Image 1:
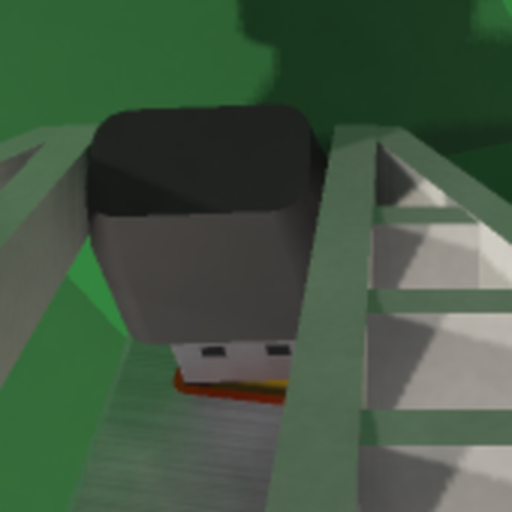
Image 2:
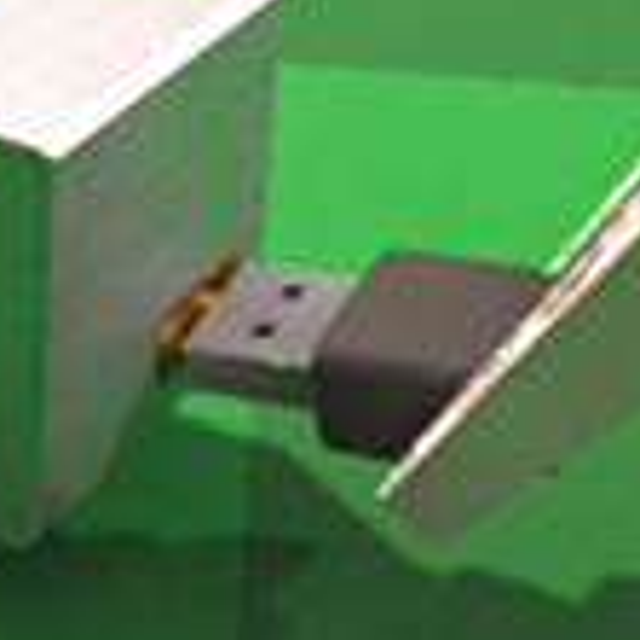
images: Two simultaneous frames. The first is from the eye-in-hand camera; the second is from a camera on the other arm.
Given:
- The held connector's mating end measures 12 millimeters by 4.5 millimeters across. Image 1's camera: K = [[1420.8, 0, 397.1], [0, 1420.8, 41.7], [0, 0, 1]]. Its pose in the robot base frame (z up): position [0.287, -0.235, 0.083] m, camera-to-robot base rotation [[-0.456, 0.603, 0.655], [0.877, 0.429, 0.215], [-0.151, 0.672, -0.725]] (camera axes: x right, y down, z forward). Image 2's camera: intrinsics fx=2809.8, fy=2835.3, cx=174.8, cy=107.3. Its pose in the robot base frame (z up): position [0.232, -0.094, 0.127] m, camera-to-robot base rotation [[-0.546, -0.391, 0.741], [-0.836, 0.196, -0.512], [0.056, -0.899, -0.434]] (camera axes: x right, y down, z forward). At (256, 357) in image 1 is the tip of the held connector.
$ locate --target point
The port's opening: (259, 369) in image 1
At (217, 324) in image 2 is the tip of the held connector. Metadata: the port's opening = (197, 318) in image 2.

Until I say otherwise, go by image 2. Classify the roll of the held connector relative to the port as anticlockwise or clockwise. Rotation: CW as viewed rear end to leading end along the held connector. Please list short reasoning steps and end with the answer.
Across its leading end, its midline runs from (212, 301) to (221, 348)
Matched to the port, that would run from (214, 299) to (219, 350)
So it's rolled about 9° anticlockwise
So: Anticlockwise
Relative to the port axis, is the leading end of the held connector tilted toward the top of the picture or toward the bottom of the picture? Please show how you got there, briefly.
Leading end at (217, 324)
20 mm back along its center line: (451, 362)
If it were straight, that would be at (449, 398)
The difference has a component of 35.0 px toward the top of the picture
At about 13.27 px/mm, that's 35.0 / 13.27 = 2.6 mm
Its rear end leans asin(2.6 / 20) = 7° that way, so its leading end points toward the bottom of the picture
So: Down
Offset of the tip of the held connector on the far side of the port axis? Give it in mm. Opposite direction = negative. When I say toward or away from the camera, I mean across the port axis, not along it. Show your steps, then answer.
Image 2: leading end at (217, 324), port at (197, 318)
Image 1: leading end at (256, 357), port at (259, 369)
Let g be the gap along the axis, d the offset away from image 2's camera, and s the offset downward in image 2
s ≈ 0.0 mm
In image 2 it looks 1.6 mm out along the axis: 0.93 g + 0.37 d = 1.6
In image 1 it looks 0.0 mm across the axis (right is positive): -0.6 d + 0.8 s = 0.0
Solving: g = 1.7 mm, d = 0.0 mm
So: 0.0
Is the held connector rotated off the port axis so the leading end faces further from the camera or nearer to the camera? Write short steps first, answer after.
If it were straight, the held connector would be seen about 68° from end-on
It's seen about 64° from end-on
Its rear end leans 68 - 64 = 4° nearer to the camera, so its leading end points further from the camera
So: Further
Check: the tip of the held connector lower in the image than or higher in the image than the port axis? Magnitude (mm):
0.0 mm
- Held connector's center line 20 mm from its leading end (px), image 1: (221, 235)
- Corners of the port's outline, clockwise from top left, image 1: (196, 338), (334, 353), (324, 401), (182, 384)
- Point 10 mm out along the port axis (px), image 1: (247, 297)
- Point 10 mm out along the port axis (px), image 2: (311, 354)
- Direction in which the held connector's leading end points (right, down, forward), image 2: [-0.88, -0.11, 0.46]
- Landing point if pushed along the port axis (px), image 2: (198, 318)
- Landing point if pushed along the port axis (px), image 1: (258, 368)
